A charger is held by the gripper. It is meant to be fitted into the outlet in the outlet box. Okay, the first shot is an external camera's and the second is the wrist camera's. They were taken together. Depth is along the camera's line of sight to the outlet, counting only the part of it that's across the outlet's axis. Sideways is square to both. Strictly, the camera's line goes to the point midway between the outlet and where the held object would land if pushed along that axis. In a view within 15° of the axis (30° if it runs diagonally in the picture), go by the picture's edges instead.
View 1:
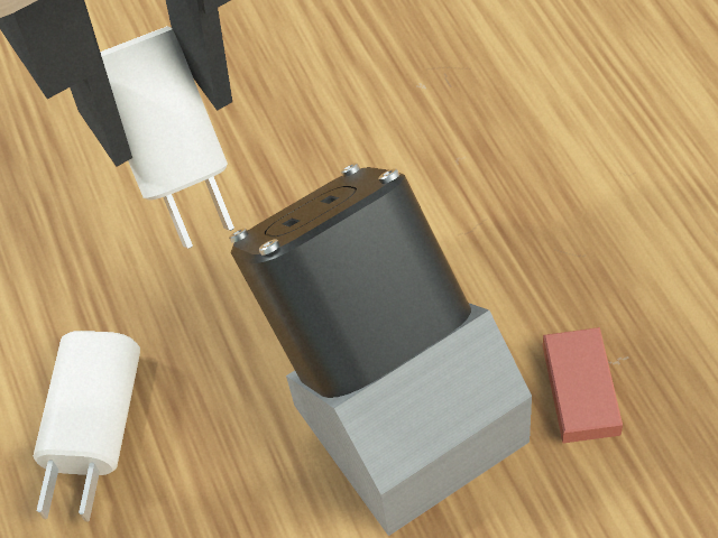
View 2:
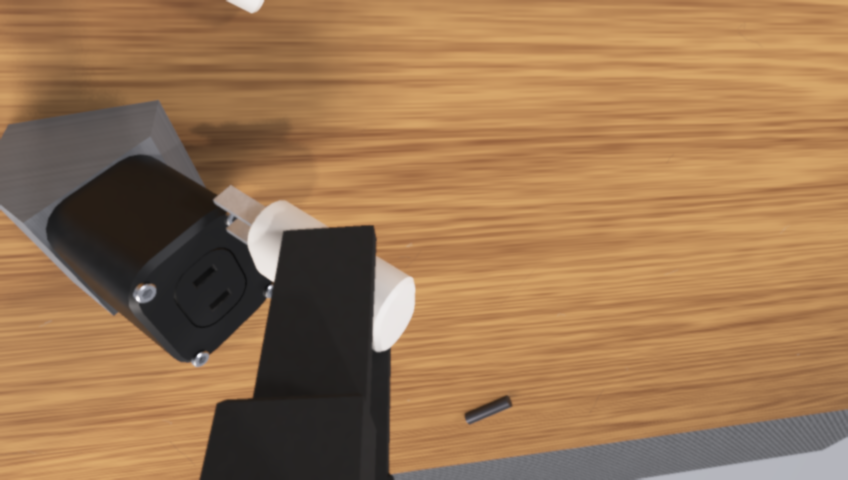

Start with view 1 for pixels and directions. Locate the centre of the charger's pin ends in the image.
[209, 238]
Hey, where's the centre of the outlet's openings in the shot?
[310, 210]
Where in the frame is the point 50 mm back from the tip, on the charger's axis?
[140, 70]
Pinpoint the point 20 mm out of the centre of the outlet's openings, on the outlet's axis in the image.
[276, 147]
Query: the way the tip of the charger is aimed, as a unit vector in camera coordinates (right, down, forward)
[0.35, 0.91, 0.22]
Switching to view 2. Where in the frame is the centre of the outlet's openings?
[213, 288]
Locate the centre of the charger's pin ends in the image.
[228, 208]
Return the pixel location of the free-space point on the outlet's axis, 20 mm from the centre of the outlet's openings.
[257, 320]
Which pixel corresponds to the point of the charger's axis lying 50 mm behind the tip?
[371, 300]
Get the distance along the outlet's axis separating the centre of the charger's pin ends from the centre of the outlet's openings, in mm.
5 mm
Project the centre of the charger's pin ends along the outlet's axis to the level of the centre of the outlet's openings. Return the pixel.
[217, 201]
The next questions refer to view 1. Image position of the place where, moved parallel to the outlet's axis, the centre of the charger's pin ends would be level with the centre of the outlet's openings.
[217, 252]
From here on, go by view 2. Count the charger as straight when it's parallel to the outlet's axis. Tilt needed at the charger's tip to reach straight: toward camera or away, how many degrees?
Away, 7°
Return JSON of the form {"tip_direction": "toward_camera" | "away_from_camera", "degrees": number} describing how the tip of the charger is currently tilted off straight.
{"tip_direction": "toward_camera", "degrees": 7}
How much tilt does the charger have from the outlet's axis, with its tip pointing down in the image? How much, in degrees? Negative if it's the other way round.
-1
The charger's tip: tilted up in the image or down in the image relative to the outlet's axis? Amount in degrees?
up, 1°
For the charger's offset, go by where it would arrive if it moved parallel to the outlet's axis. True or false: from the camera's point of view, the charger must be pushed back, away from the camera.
True
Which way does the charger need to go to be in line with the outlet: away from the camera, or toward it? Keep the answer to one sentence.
It needs to go away from the camera.
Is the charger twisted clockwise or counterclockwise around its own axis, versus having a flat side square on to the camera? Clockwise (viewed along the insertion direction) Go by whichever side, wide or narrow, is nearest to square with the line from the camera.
clockwise
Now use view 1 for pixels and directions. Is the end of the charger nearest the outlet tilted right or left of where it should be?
left
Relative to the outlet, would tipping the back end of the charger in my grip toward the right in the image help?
No
